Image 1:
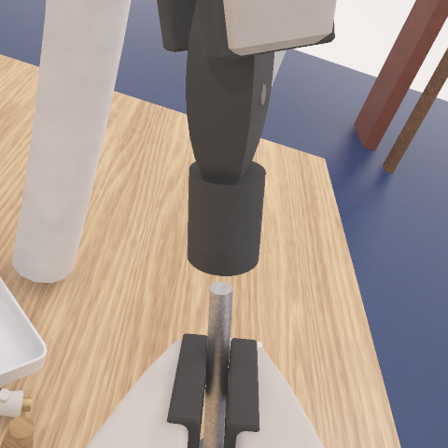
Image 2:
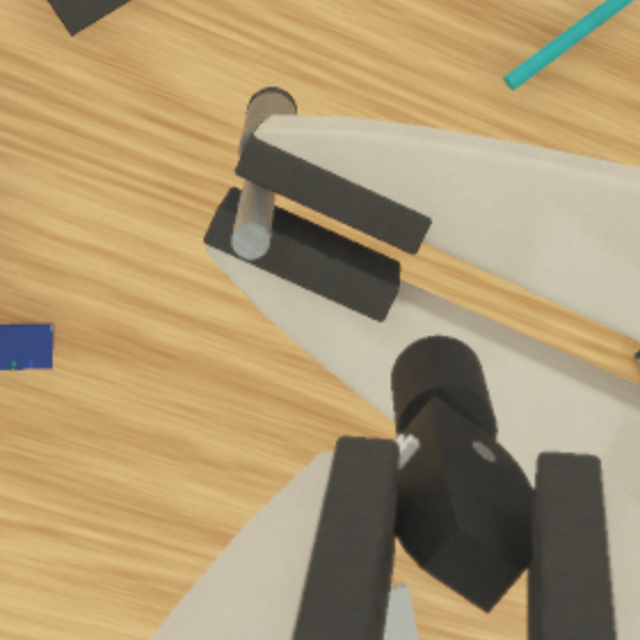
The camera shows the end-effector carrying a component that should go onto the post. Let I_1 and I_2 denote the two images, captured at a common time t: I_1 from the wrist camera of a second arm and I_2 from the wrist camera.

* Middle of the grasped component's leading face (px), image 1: (222, 257)
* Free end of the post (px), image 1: (221, 288)
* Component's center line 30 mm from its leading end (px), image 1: (231, 88)
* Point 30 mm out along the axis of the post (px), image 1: (227, 171)
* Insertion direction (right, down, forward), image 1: [-0.02, 0.91, 0.42]
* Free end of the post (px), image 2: (250, 241)
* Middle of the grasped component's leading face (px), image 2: (436, 378)
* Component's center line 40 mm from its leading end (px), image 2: (465, 532)
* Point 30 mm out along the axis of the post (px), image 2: (238, 315)
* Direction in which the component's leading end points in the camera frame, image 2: [-0.08, -0.23, 0.97]
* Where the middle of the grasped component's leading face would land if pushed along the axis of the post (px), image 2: (423, 310)
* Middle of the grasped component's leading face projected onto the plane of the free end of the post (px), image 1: (217, 370)
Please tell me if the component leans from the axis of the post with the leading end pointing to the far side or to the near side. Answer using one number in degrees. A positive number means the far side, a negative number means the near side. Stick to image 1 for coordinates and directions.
0
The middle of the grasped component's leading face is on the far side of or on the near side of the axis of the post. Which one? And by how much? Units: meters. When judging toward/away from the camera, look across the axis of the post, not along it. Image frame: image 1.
Near side, 0.0283 m
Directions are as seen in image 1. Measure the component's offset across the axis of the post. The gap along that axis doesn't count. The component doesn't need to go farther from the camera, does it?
Yes, it does.
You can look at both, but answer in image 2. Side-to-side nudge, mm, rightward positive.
-25.7 mm
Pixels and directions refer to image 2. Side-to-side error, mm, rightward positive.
25.7 mm
